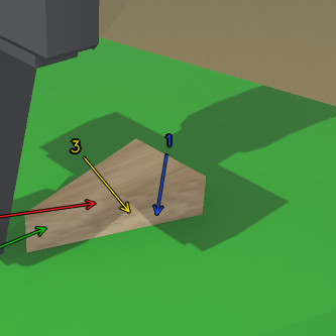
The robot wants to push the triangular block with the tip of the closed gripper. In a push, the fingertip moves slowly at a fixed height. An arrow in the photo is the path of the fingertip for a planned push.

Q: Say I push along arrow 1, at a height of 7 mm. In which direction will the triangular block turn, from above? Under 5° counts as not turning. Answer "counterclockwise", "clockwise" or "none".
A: clockwise

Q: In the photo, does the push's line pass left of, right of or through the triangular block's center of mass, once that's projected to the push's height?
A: Right of it

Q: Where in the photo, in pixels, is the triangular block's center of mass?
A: (124, 193)
